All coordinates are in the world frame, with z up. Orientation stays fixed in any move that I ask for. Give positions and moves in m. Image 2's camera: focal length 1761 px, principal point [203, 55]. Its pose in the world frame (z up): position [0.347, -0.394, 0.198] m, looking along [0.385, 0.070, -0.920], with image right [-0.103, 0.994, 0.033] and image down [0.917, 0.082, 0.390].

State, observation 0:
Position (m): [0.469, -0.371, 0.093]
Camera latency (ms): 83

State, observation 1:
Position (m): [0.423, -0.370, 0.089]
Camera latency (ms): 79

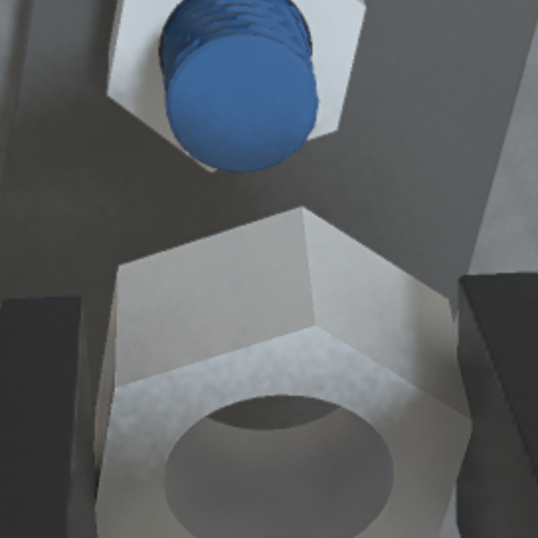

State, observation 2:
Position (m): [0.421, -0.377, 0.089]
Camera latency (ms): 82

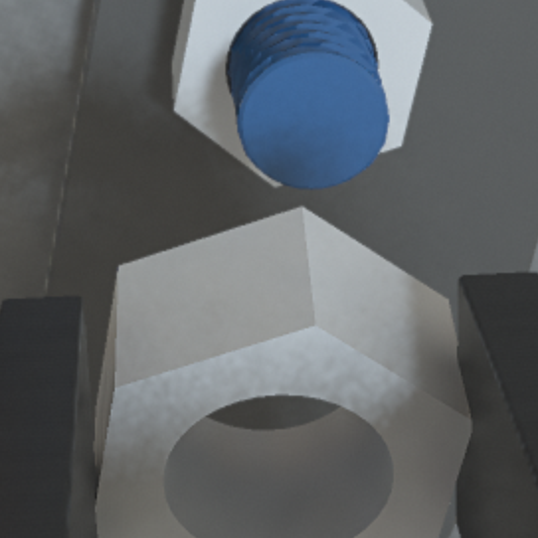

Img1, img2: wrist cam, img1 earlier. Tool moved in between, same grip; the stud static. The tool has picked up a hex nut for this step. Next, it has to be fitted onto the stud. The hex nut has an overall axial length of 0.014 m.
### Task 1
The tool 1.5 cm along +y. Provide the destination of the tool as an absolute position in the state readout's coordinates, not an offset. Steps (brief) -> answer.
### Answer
Now at [0.421, -0.377, 0.089]
Move by [0.000, 0.015, 0.000]
x: 0.421 + 0.000 = 0.421
y: -0.377 + 0.015 = -0.362
z: 0.089 + 0.000 = 0.089
So: [0.421, -0.362, 0.089]

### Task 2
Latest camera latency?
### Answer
82 ms

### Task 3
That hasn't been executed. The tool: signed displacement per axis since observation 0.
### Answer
[-0.048, -0.006, -0.004]
